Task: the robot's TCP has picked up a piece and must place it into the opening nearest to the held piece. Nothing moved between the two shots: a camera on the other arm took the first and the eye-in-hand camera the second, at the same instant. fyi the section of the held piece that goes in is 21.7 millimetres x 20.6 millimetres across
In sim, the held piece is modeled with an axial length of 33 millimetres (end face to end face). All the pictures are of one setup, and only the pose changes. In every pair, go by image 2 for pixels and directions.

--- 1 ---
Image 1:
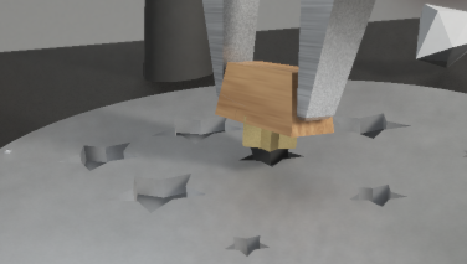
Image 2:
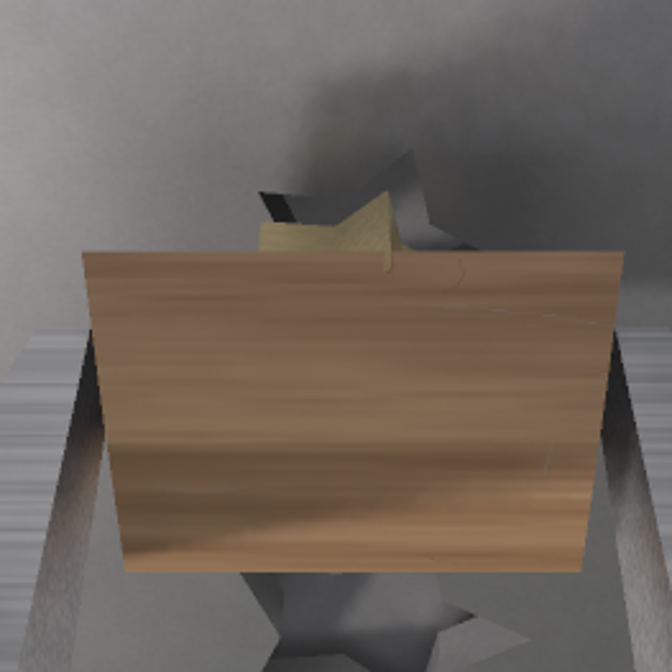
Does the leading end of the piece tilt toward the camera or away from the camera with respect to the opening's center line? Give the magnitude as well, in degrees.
toward, 9°
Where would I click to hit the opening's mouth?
(369, 261)
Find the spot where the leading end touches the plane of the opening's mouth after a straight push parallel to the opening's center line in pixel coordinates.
(353, 245)

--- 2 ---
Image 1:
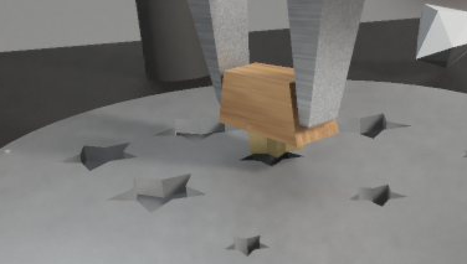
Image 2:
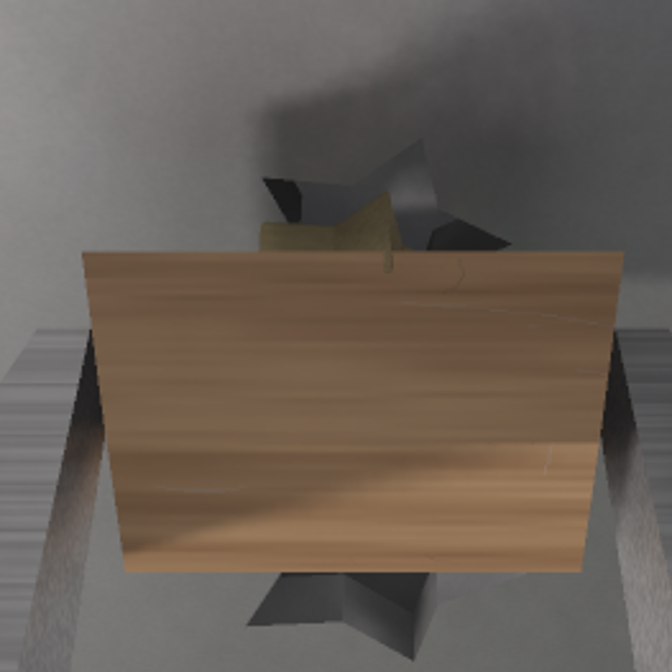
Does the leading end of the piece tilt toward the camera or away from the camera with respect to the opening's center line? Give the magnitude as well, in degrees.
away, 1°
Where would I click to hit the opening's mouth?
(375, 242)
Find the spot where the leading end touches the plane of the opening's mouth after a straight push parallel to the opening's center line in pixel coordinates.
(353, 251)

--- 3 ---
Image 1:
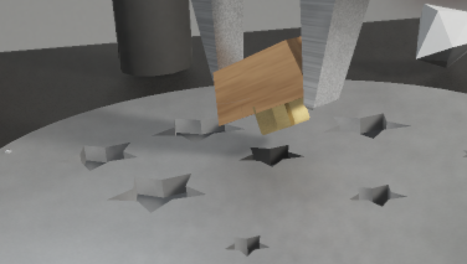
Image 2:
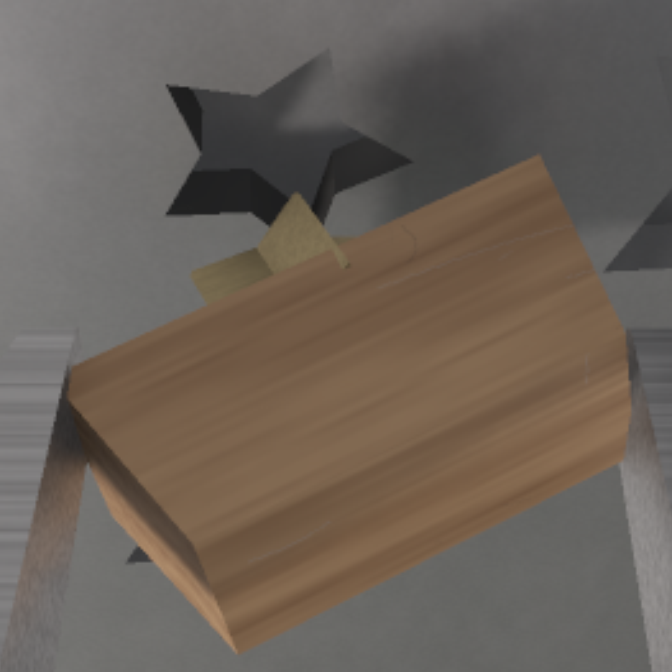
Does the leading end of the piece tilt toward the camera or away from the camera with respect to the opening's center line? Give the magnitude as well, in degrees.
away, 1°
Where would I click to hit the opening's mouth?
(277, 156)
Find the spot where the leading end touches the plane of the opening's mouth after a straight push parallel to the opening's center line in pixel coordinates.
(282, 220)

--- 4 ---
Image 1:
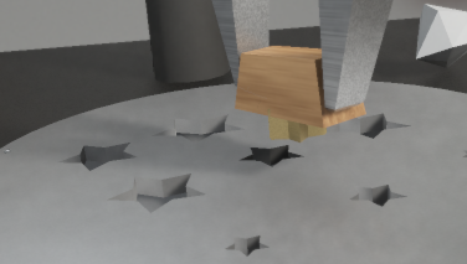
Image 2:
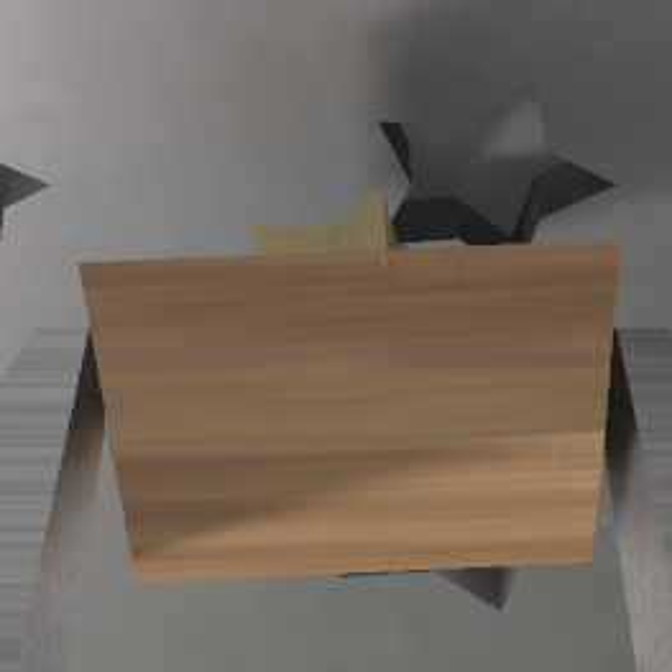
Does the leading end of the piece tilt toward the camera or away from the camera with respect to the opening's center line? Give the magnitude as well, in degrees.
0°
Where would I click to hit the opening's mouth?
(484, 185)
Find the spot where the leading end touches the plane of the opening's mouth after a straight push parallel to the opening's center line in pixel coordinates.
(349, 201)
